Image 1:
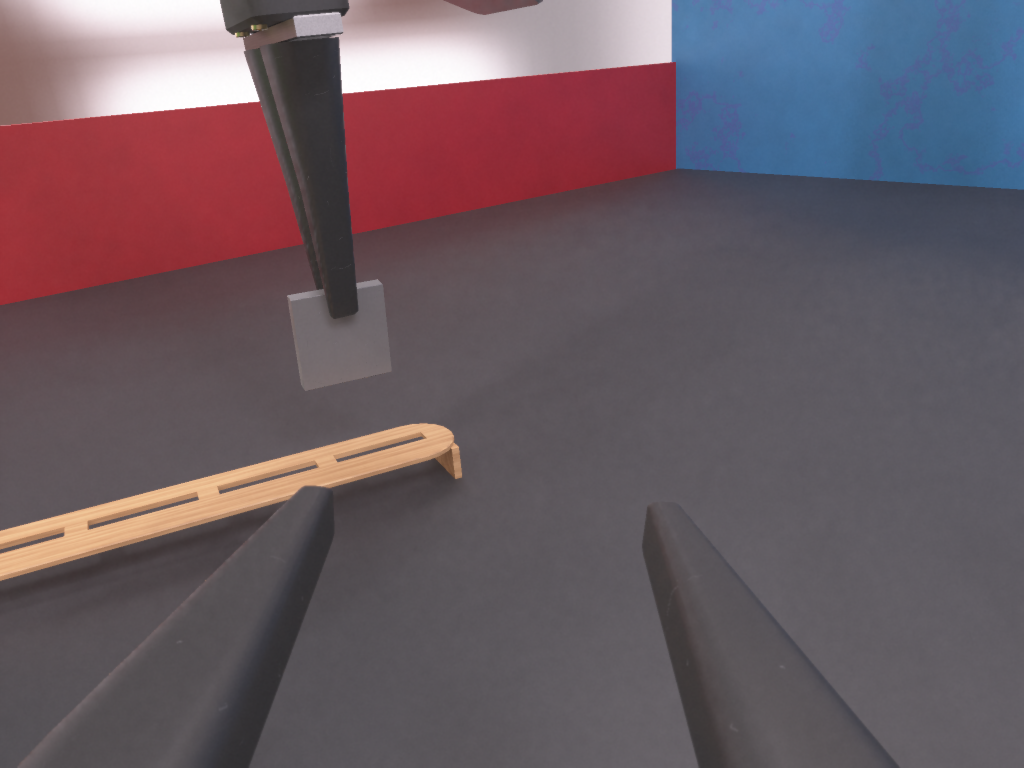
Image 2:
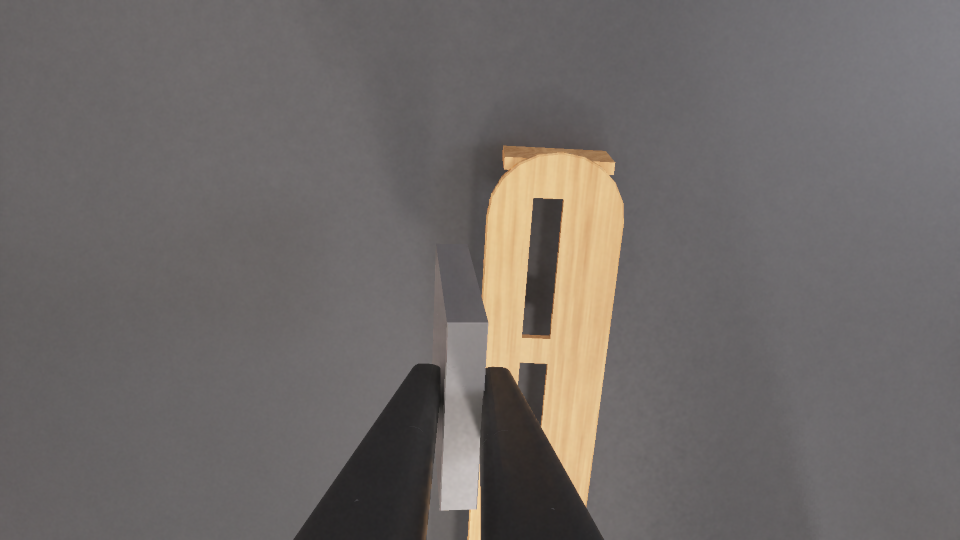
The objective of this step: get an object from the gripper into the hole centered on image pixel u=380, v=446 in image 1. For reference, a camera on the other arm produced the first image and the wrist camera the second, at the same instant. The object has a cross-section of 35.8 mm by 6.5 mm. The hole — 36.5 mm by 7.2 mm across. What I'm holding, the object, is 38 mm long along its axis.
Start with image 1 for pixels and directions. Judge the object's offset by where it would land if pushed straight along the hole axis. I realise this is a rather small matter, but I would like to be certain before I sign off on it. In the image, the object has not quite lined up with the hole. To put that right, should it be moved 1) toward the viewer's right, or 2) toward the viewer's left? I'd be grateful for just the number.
1

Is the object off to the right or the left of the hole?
It's off to the left.

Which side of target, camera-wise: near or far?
Far.

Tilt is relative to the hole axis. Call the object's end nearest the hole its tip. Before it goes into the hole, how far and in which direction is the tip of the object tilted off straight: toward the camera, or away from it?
6° away from the camera

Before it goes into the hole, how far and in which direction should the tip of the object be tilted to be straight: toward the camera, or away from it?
6° toward the camera

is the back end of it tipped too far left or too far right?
right

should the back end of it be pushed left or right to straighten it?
left
